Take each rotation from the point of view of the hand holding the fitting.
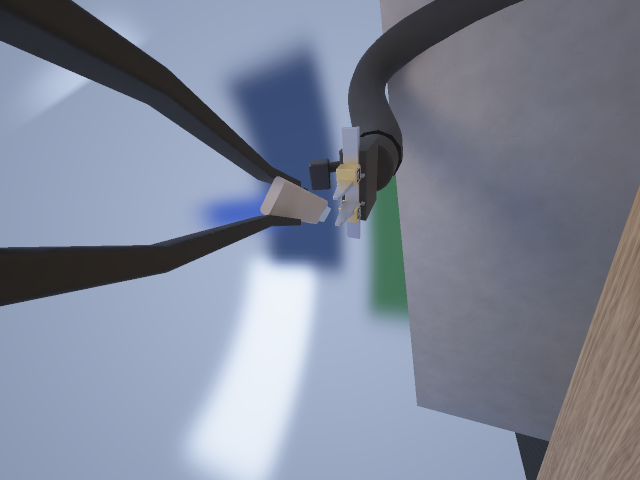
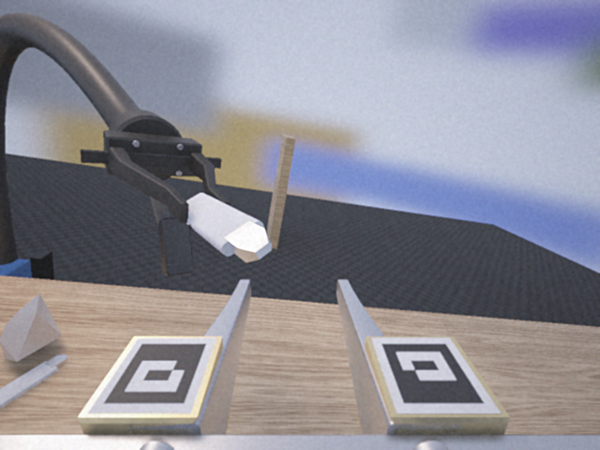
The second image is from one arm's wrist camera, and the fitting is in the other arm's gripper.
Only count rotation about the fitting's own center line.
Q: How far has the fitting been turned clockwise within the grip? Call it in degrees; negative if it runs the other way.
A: +30
